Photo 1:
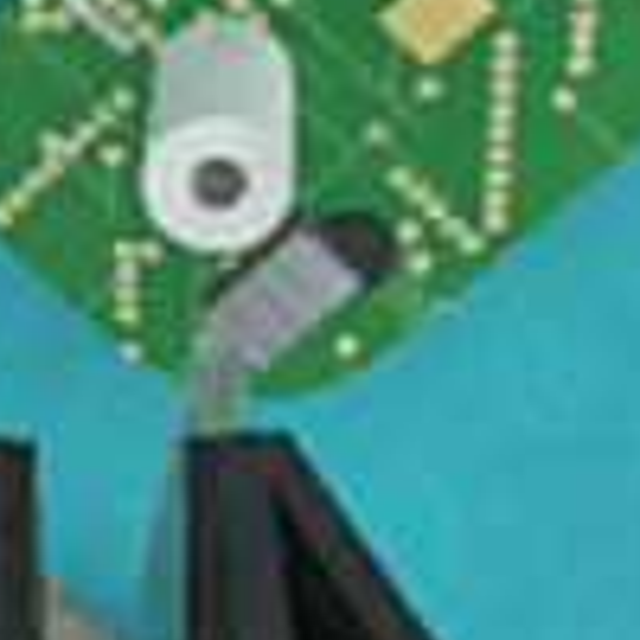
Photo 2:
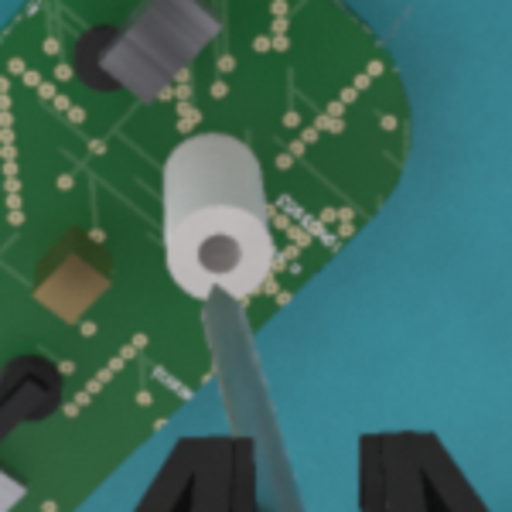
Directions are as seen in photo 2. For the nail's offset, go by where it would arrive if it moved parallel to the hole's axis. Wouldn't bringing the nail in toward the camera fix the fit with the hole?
No
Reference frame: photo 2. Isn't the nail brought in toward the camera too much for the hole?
Yes
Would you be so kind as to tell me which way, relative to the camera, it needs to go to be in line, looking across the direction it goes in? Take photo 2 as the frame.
Away from the camera
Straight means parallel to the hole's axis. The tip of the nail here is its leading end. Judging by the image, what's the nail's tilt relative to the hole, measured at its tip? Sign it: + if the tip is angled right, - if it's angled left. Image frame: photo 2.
-5°
